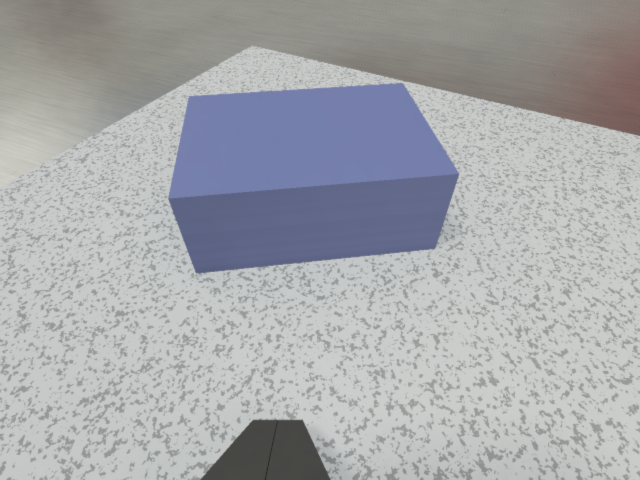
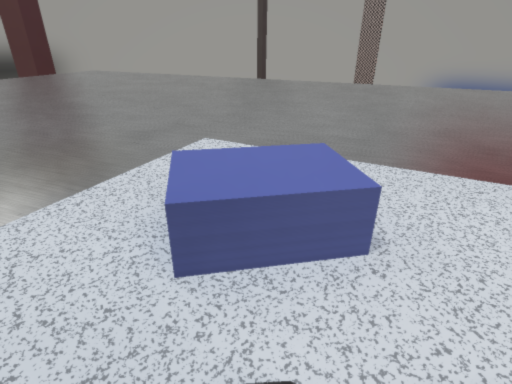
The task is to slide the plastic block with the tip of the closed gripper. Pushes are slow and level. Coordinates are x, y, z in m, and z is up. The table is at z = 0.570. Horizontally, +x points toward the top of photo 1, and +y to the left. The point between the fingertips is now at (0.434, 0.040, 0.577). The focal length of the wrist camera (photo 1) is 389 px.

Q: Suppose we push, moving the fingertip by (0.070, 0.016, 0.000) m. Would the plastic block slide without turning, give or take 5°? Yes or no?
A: No

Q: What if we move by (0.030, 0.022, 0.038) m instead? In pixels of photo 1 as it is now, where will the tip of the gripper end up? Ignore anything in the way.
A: (176, 235)

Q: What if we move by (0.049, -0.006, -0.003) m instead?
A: (308, 278)

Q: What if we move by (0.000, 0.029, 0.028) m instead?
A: (119, 383)

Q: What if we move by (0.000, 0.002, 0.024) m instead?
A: (258, 391)

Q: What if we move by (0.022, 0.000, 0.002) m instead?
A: (283, 345)

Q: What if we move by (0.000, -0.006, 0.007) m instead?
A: (302, 420)
